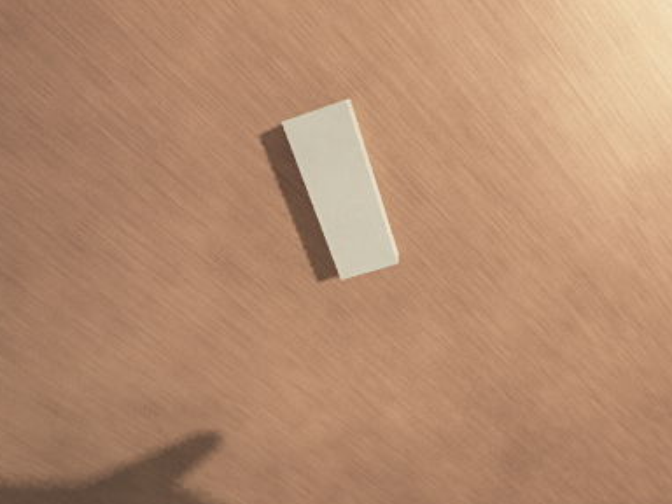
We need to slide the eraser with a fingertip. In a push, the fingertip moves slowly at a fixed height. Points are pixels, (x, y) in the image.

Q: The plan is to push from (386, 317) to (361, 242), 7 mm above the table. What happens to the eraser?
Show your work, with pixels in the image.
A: In the image, it goes mostly up.
The center of mass is at (345, 194).
The push's line passes through the center of mass.
Pushing up, through the center of mass, slides it with almost no turn.
Answer: It slides along with almost no turn.
